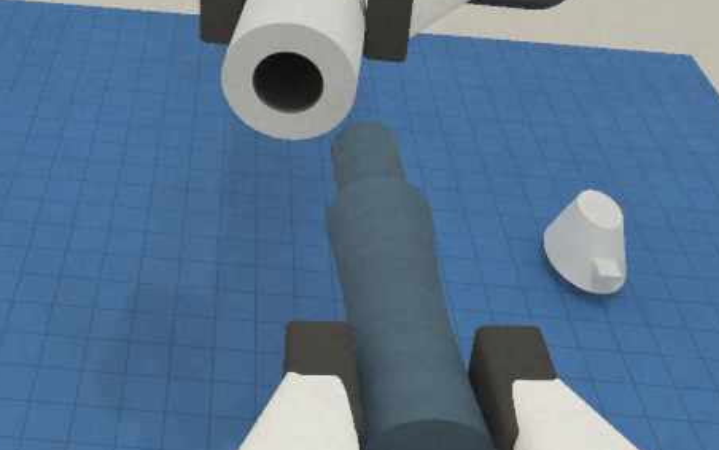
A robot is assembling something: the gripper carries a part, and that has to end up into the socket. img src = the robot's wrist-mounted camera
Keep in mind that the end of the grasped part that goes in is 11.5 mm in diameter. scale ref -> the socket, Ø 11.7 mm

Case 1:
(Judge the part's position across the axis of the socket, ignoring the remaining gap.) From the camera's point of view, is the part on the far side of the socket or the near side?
The far side
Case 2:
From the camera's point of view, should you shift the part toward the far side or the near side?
The near side
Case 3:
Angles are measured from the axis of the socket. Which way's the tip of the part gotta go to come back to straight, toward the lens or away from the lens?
Toward
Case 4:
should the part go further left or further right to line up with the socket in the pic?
further left
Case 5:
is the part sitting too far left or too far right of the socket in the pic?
too far right
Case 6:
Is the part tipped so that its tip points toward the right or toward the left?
Its tip points toward the left.
